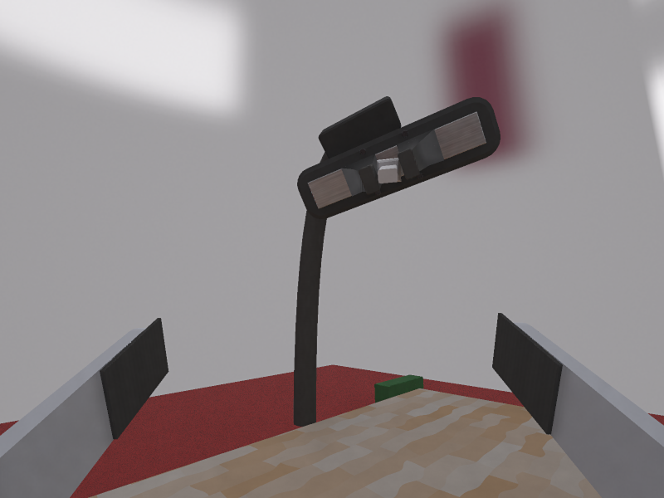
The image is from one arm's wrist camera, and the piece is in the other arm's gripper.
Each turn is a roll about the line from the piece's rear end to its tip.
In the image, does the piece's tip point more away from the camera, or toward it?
toward
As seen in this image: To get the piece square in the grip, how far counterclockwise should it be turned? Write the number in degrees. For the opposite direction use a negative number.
16
